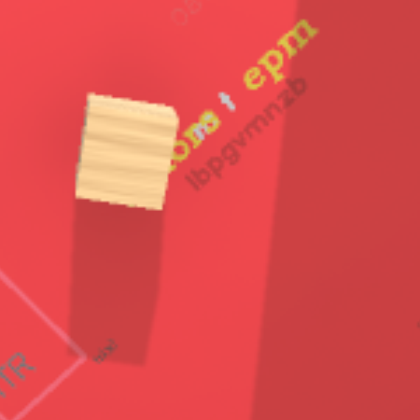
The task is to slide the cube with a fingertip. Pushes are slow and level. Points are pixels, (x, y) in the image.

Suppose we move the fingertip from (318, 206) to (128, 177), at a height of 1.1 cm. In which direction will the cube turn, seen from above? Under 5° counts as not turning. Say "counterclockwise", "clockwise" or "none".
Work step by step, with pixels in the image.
In the image, it goes mostly left.
The center of mass is at (124, 150).
The push's line passes below the center of mass.
Pushing left, below the center of mass, turns it clockwise.
Answer: clockwise
